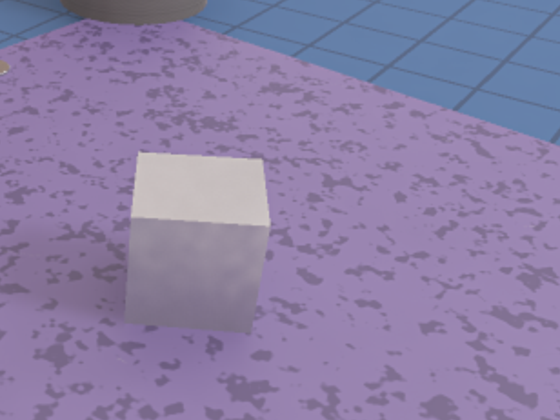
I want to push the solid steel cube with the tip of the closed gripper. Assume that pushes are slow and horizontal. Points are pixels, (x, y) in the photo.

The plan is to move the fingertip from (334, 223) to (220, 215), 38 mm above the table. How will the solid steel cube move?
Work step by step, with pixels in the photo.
In the photo, it goes mostly left.
The center of mass is at (193, 241). Projected to the push's height, it's at (196, 214).
The push's line passes through the center of mass.
Pushing left, through the center of mass, slides it with almost no turn.
Answer: It slides along with almost no turn.
